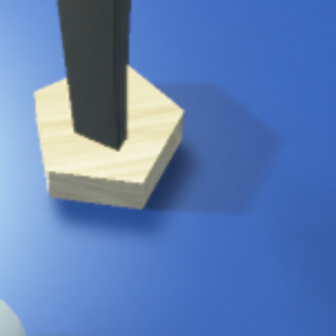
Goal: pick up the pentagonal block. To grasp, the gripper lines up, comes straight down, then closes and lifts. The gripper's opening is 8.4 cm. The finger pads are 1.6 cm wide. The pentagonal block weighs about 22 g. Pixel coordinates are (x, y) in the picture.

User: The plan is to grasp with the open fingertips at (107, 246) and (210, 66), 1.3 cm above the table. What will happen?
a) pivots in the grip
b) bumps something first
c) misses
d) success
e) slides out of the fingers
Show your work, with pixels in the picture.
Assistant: Way in: clear.
The fingers overlap it by 0.5 cm from their tips.
Width at the pads: 3.8 cm
Once gripped, the pads press on it about 20° from head-on.
Weight: about 22 g
Center of mass: (105, 135), 2.0 cm horizontally from the middle of where it's gripped
The pads can hold that.
Answer: d
